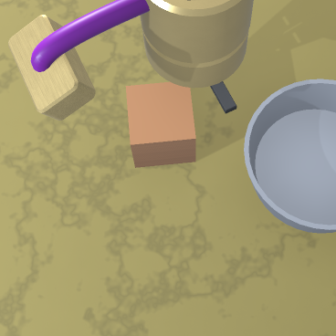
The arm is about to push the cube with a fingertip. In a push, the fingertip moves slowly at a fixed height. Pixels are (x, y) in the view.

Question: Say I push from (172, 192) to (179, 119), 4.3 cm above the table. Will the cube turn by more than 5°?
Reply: Yes.
